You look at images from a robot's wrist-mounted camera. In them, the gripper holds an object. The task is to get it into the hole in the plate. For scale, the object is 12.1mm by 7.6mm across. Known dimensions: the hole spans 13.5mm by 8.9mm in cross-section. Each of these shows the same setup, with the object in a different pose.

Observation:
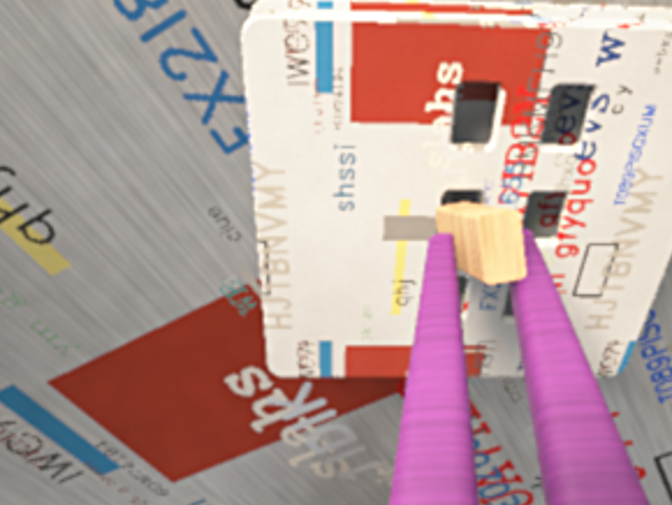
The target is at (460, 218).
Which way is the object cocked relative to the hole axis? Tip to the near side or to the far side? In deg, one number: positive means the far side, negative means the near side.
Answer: 24
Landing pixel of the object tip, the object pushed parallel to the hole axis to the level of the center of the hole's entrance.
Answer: (451, 221)

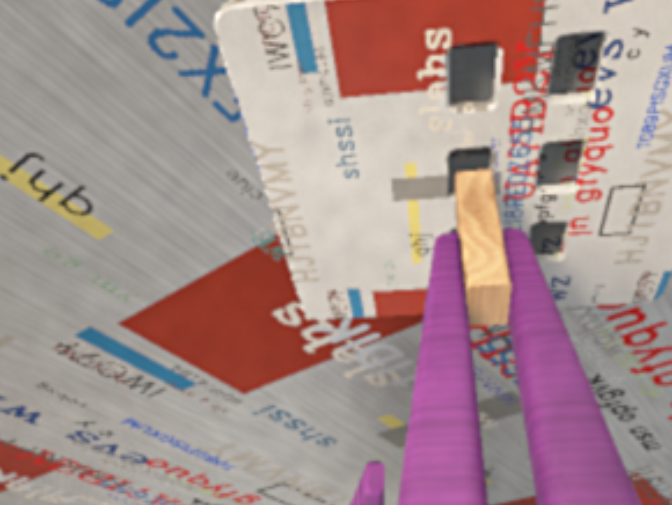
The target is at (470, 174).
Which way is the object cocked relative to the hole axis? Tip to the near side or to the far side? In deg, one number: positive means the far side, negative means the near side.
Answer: 0
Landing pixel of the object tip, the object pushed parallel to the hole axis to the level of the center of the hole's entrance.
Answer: (470, 174)

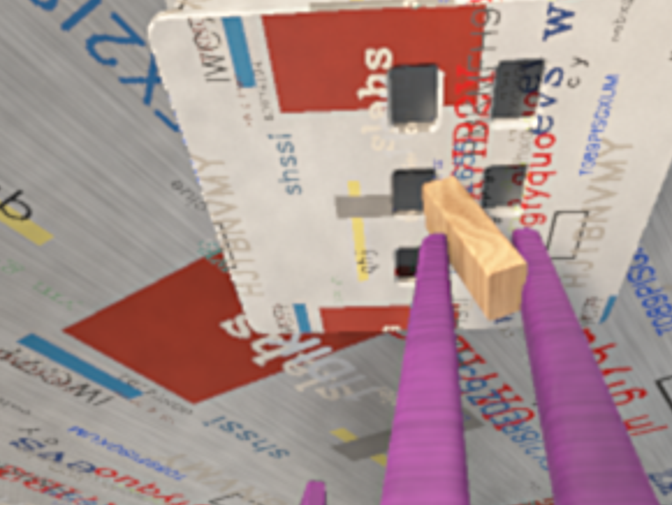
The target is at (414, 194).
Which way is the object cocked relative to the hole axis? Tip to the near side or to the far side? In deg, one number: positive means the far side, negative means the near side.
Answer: 6
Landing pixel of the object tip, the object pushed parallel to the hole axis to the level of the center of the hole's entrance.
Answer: (439, 197)

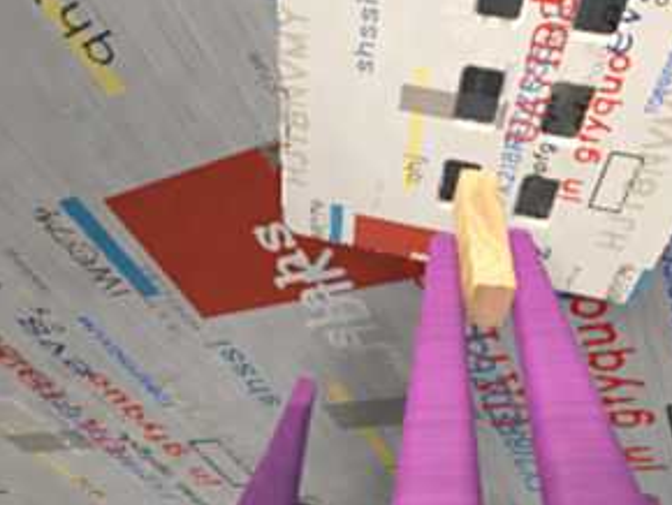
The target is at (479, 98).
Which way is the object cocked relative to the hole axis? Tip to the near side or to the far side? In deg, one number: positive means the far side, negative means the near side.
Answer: -6
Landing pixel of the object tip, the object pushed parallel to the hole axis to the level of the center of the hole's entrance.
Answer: (482, 147)

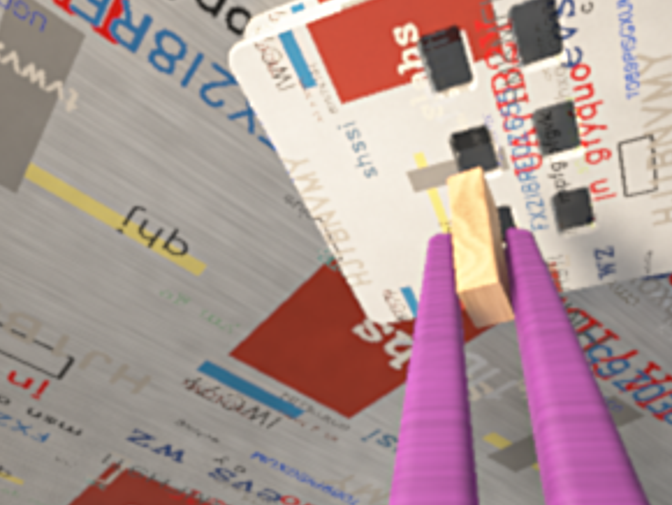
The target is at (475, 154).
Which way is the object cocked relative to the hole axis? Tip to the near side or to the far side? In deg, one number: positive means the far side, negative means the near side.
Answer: -7
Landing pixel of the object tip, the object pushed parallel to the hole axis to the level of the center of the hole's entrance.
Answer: (471, 144)

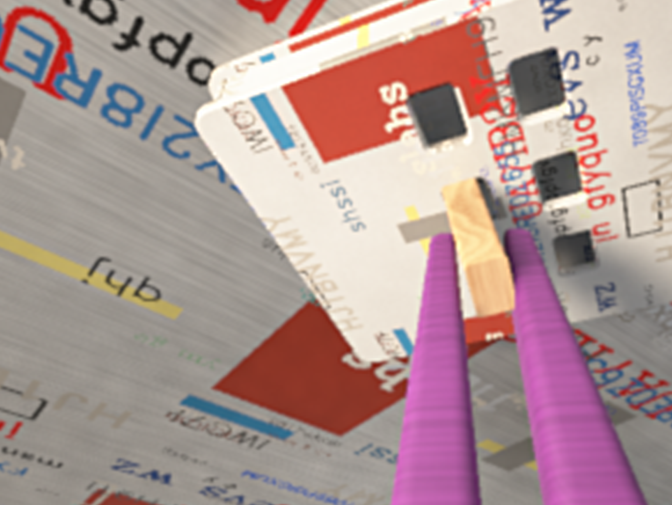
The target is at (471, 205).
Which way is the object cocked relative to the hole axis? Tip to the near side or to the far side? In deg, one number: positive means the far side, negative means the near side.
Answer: 12
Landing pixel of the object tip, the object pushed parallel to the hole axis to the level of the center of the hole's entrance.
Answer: (463, 200)
